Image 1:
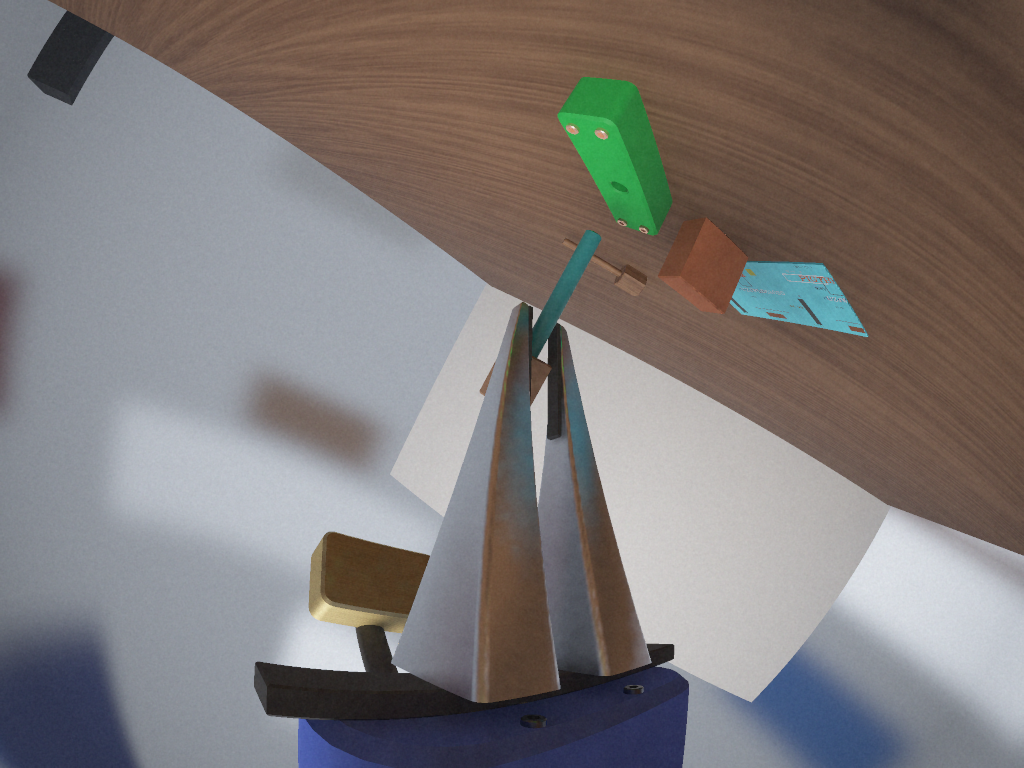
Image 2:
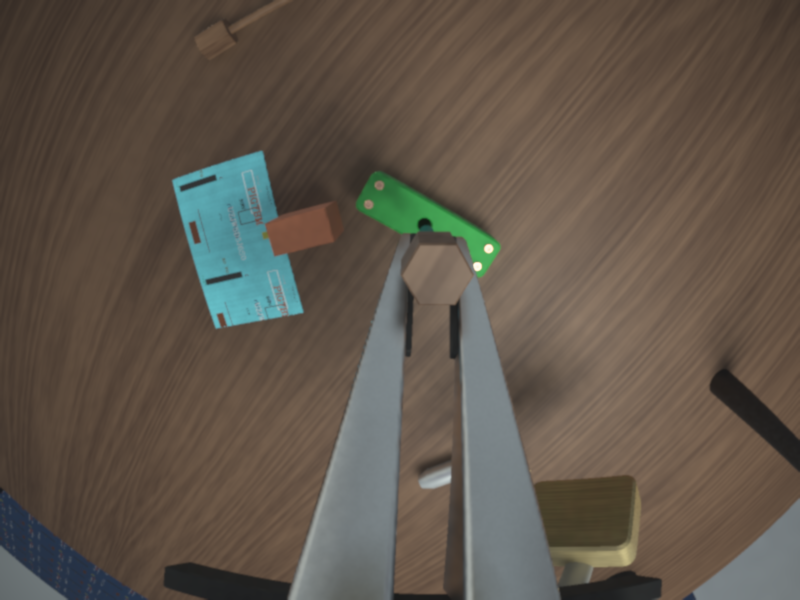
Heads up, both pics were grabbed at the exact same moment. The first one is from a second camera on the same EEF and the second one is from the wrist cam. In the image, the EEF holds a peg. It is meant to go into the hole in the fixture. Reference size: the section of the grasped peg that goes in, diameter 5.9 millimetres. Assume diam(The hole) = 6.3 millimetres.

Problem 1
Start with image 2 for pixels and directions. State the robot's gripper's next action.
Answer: It's lined up and straight, so guide it straight in.
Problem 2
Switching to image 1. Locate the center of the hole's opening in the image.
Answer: [618, 188]
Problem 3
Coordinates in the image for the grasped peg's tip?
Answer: [594, 234]
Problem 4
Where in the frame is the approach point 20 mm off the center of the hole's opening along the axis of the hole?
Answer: [593, 235]
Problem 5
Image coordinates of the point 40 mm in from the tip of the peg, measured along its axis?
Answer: [536, 339]
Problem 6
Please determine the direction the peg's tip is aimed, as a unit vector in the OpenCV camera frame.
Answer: [0.48, -0.88, -0.09]
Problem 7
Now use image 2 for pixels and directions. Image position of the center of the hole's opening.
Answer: [424, 224]
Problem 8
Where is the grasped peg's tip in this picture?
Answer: [426, 232]
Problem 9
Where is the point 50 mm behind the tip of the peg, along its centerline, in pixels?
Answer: [434, 262]
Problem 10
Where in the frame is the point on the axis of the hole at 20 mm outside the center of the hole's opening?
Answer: [426, 233]
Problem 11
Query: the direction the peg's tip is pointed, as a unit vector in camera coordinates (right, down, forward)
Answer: [0.02, -0.33, 0.94]
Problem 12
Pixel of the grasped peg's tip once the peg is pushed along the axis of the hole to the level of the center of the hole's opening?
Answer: [424, 224]
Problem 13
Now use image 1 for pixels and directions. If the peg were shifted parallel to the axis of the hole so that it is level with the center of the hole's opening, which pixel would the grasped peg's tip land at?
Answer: [618, 188]
